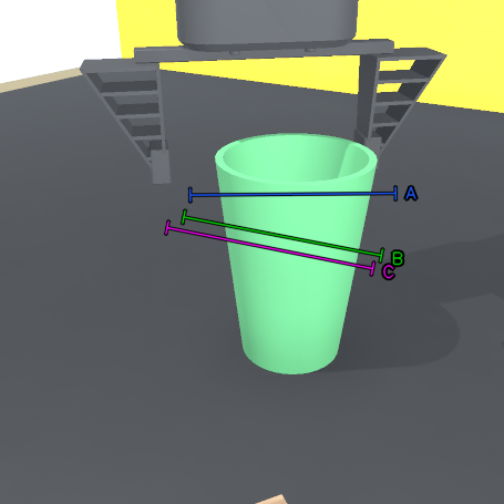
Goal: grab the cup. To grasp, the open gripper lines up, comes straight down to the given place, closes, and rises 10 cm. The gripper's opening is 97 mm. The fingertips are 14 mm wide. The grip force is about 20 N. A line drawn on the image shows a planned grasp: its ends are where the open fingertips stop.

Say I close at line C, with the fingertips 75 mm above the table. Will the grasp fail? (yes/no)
yes
